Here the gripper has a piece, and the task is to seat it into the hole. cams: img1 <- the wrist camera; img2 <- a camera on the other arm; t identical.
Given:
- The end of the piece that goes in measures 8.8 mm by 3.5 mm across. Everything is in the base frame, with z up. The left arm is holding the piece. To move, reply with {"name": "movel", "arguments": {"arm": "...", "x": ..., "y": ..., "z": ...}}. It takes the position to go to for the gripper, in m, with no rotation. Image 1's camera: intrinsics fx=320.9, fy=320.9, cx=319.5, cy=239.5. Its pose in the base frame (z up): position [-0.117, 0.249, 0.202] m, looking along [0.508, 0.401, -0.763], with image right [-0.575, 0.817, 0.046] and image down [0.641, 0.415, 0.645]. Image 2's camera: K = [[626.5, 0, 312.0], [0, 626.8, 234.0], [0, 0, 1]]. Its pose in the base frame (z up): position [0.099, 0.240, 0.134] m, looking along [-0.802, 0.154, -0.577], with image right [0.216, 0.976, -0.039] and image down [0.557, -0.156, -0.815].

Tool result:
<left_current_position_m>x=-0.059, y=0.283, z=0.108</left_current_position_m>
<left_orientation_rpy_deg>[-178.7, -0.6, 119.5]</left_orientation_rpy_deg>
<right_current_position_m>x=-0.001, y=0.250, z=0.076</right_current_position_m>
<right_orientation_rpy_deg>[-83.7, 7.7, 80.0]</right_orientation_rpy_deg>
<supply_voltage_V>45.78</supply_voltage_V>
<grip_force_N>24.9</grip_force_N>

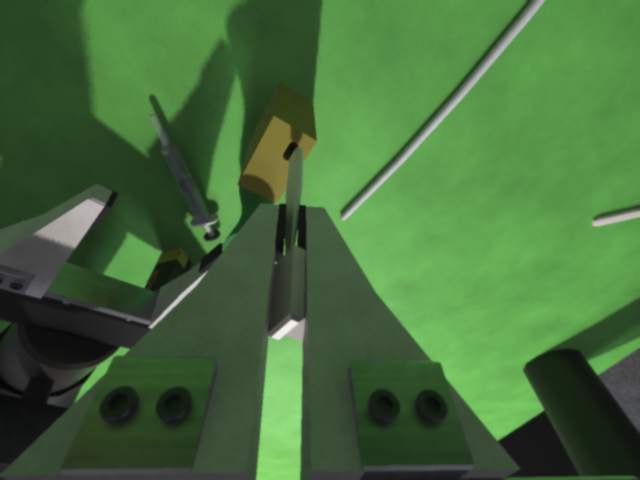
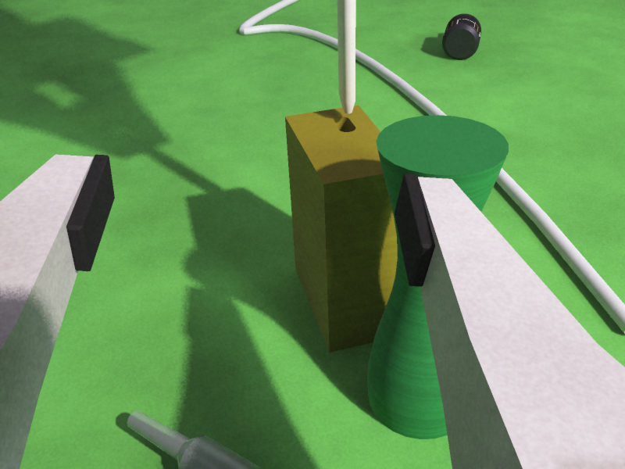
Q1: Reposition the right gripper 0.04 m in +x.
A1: {"name": "movel", "arguments": {"arm": "right", "x": 0.039, "y": 0.250, "z": 0.076}}
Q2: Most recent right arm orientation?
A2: [-83.7, 7.7, 80.0]
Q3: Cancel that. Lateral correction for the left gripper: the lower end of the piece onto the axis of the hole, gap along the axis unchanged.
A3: {"name": "movel", "arguments": {"arm": "left", "x": -0.056, "y": 0.281, "z": 0.108}}
